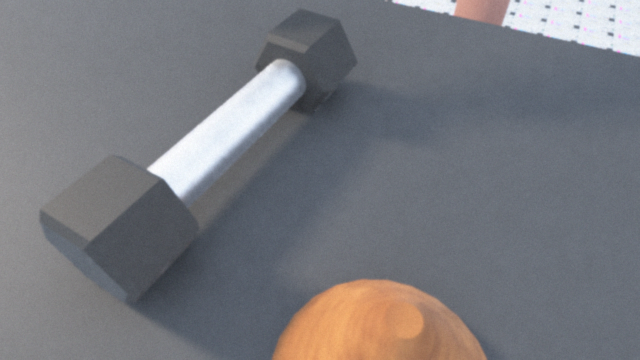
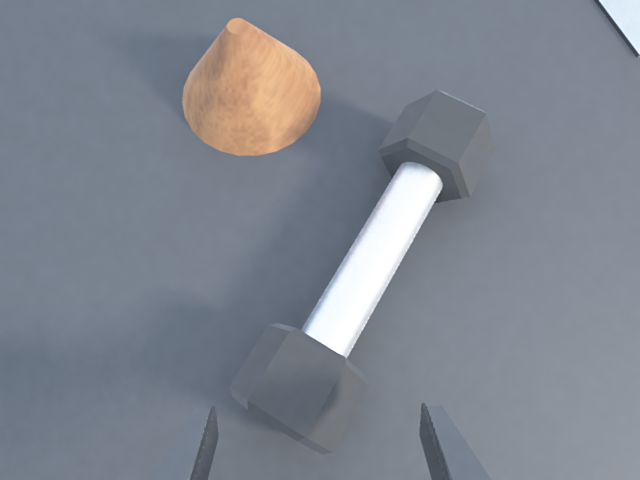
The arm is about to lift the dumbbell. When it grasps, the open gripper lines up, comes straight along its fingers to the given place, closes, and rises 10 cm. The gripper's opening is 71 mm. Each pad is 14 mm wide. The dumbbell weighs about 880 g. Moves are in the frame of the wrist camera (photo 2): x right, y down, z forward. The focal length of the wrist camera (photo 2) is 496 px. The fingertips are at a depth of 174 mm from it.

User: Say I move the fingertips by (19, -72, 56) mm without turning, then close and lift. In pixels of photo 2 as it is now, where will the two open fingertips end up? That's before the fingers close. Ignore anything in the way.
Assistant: (283, 221) and (436, 220)

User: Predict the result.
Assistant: It slips out of the fingers as they lift.

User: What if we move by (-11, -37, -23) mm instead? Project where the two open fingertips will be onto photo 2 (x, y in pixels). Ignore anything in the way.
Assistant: (166, 325) and (400, 323)

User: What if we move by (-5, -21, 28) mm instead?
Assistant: (218, 343) and (393, 341)

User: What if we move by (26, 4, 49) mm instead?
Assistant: (297, 391) and (455, 389)
